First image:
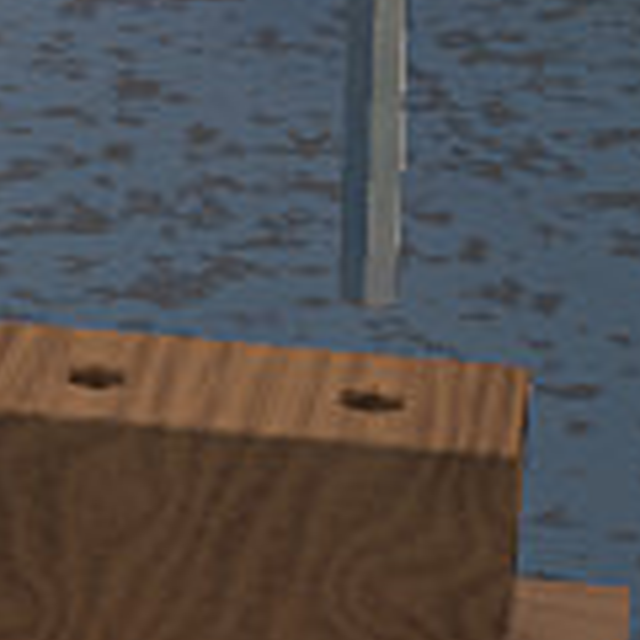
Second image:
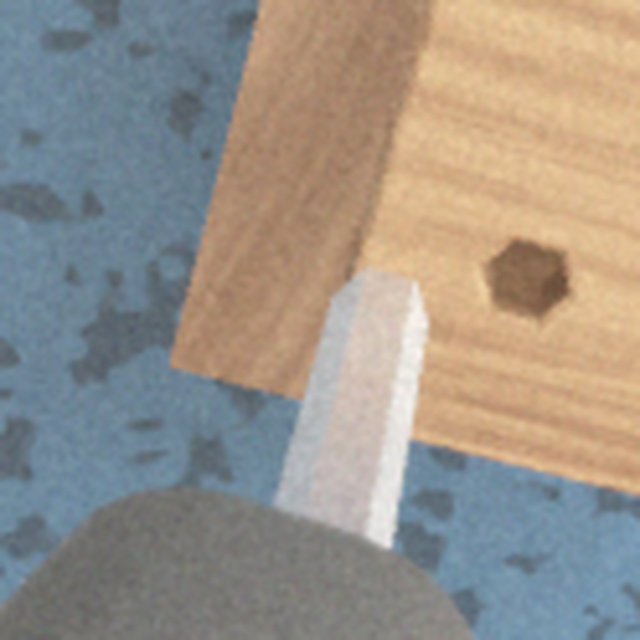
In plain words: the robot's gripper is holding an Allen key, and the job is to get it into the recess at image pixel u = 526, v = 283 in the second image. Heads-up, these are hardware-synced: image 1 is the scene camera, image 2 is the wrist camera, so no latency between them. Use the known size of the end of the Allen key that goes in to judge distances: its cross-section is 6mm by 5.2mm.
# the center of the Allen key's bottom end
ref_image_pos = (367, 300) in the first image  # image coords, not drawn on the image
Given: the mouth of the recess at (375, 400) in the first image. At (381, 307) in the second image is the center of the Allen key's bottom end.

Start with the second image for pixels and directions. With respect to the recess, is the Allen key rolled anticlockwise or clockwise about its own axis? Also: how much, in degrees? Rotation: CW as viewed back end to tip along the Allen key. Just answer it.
0 degrees
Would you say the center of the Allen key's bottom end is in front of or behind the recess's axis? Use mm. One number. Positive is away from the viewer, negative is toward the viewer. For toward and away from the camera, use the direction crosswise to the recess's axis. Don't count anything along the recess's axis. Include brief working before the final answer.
The second image: tip at (381, 307), recess at (526, 283)
The first image: tip at (367, 300), recess at (375, 400)
Let g be the gap along the axis, d the offset away from the second image's camera, and s the offset to the right in the second image
s ≈ -9.2 mm
In the second image it looks 1.8 mm out along the axis: 0.37 g + 0.93 d + 0.07 s = 1.8
In the first image it looks 9.1 mm out along the axis: 0.94 g + 0.04 d + 0.34 s = 9.1
Solving: g = 13.1 mm, d = -2.6 mm
Final answer: -2.6
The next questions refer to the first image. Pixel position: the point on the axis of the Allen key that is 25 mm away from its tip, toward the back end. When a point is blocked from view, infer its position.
(376, 41)
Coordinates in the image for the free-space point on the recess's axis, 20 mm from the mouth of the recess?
(388, 198)
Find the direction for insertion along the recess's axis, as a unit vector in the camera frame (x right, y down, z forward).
[-0.06, 0.97, 0.22]
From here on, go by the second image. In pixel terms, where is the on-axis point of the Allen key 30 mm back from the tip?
(335, 509)
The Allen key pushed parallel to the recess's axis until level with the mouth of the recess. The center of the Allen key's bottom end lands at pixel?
(392, 236)
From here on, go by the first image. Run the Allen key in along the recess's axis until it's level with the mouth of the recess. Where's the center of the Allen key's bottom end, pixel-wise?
(358, 434)
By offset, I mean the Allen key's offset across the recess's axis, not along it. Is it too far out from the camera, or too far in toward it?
Too far in toward the camera, 9.5 mm.
